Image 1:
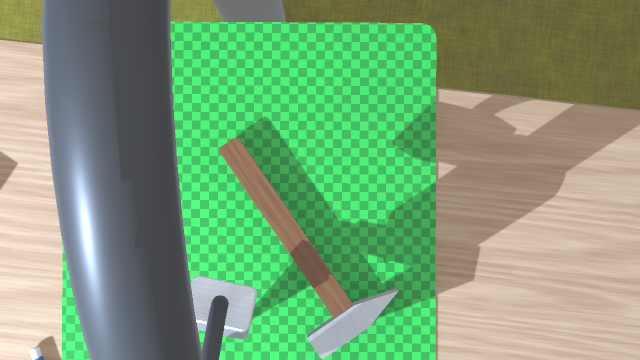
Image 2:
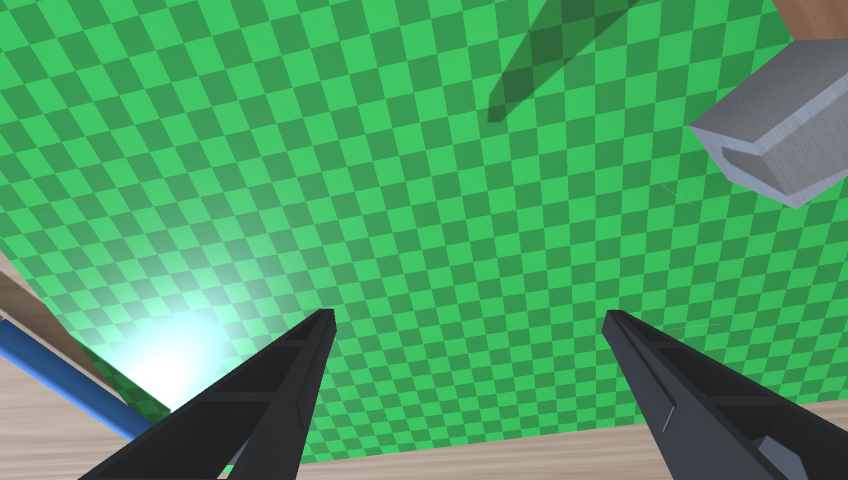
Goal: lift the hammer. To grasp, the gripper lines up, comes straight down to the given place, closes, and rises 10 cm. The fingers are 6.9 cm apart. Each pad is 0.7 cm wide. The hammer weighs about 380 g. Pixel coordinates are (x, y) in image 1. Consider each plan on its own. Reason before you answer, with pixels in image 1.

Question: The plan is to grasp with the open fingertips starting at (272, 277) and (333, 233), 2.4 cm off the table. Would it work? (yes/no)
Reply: Way in: clear.
Between the pads: nothing. They close 0.6 cm short of it.
Answer: no

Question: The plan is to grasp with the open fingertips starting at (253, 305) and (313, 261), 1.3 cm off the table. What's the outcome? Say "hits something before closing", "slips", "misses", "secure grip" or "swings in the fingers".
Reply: Way in: a finger hits the hammer at (310, 258).
Answer: hits something before closing
